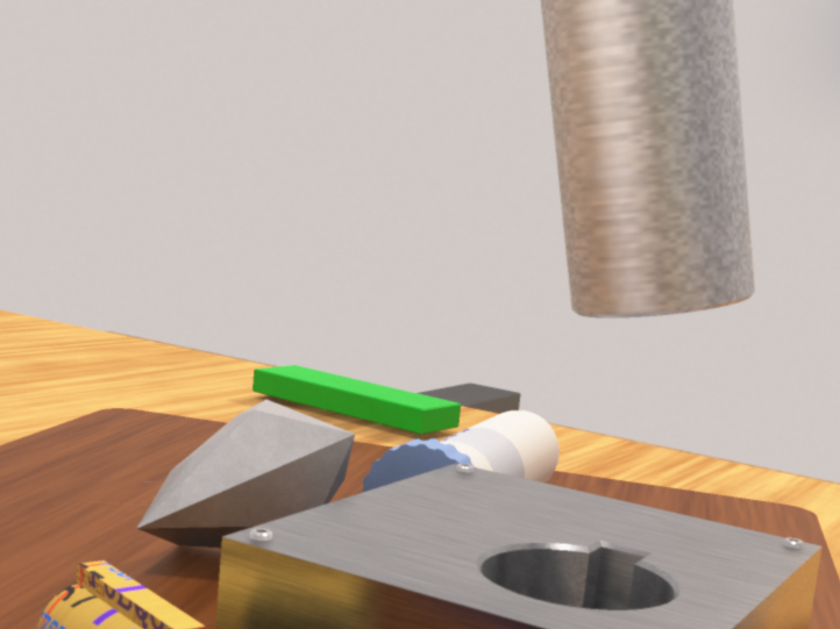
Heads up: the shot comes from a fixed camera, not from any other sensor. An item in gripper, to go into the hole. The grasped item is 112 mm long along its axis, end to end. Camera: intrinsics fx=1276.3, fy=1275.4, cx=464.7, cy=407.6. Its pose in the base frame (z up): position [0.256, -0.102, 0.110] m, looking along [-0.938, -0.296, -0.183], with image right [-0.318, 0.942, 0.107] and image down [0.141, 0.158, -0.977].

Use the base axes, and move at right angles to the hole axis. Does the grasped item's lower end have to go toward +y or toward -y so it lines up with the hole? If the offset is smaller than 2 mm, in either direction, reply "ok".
-y
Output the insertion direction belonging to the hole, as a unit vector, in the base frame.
[0.00, 0.00, -1.00]
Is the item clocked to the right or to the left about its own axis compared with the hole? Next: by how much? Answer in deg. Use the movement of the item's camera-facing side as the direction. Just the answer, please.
Left, 4°
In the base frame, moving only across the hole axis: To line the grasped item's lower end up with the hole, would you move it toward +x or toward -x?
+x
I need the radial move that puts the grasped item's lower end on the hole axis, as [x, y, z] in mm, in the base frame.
[29.5, -4.8, 0.0]
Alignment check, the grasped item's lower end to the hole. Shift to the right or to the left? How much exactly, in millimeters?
Left, 10 mm
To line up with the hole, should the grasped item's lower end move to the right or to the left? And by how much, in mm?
Left, 10 mm
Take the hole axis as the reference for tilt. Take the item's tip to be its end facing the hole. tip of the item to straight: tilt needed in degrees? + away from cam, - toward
-2°
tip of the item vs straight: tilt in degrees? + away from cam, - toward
+2°
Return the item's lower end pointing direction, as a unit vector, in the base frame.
[-0.08, 0.21, -0.98]
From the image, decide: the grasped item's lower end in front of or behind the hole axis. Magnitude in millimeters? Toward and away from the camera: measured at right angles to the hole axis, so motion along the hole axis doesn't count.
Behind, 28 mm
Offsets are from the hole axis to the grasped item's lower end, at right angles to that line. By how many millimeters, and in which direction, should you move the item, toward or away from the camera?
28 mm toward the camera
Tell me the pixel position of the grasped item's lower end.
(662, 303)
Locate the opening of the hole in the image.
(577, 574)
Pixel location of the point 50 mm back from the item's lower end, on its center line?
(641, 65)
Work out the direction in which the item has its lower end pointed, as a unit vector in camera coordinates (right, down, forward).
[0.12, 0.97, 0.19]
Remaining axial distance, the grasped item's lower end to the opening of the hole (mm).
54 mm
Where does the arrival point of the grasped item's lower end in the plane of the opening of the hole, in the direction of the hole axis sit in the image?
(629, 543)
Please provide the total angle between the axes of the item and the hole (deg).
13°
